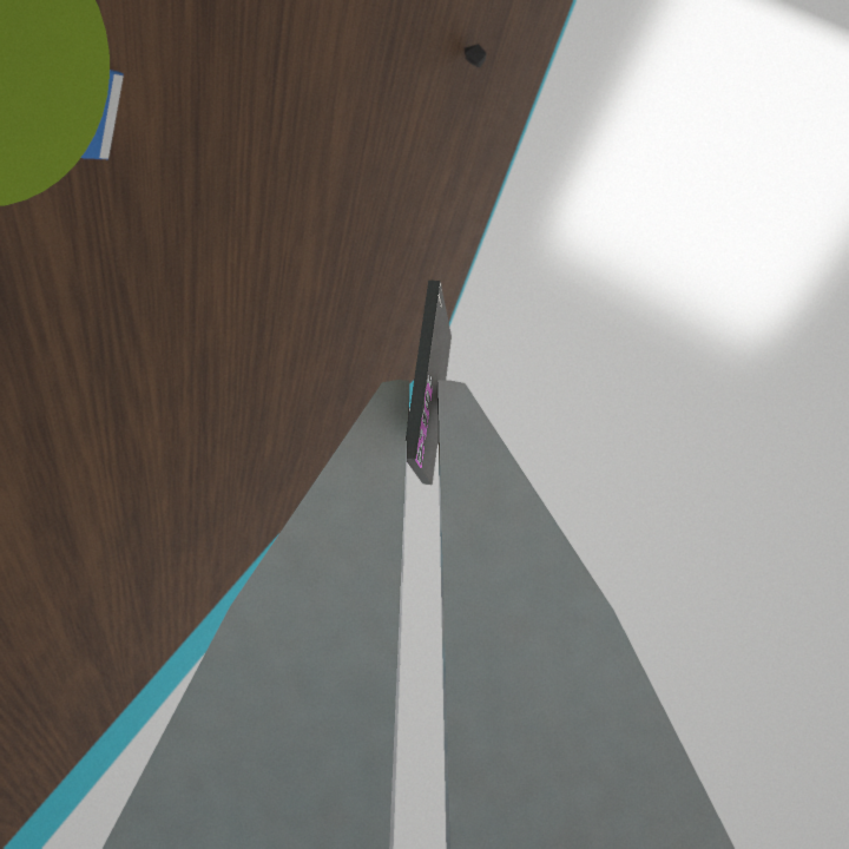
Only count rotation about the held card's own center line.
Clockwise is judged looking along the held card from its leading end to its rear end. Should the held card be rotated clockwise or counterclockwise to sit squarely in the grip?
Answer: counterclockwise

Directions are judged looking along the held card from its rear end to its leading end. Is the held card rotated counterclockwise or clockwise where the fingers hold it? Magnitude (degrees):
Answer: counterclockwise, 7 degrees

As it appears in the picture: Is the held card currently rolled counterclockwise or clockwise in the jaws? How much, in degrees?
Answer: counterclockwise, 7 degrees

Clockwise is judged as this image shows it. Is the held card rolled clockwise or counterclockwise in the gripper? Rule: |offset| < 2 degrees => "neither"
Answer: counterclockwise
